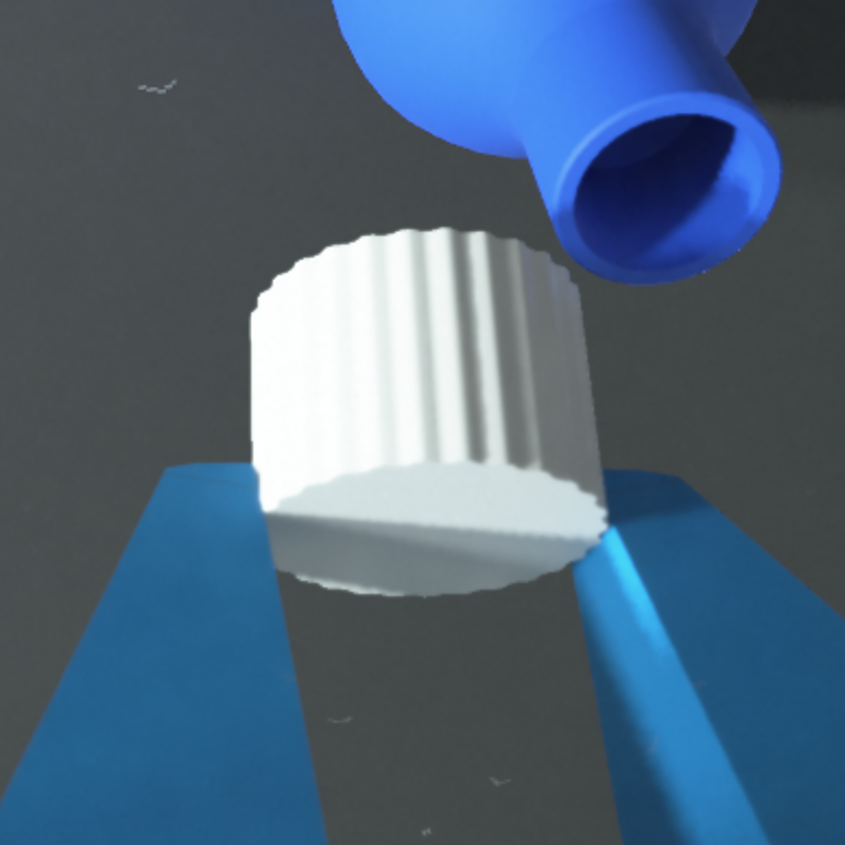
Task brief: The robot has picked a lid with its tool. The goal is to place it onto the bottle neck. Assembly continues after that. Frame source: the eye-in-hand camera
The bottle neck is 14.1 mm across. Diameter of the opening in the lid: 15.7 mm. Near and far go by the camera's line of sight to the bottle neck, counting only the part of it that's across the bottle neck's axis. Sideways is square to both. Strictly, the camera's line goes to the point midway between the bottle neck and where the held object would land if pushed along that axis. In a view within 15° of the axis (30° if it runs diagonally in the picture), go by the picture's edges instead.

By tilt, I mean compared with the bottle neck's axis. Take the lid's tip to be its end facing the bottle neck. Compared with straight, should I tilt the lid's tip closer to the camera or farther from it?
Farther from the camera.
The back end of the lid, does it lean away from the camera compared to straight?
Yes
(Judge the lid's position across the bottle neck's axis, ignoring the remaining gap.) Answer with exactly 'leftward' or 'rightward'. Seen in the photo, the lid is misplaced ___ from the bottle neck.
leftward
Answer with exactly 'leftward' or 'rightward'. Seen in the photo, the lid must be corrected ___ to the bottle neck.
rightward
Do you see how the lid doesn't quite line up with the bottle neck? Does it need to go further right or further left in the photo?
It needs to go further right.
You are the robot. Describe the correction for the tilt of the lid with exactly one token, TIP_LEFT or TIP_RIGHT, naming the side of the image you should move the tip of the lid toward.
TIP_LEFT
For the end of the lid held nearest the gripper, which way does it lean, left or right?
left
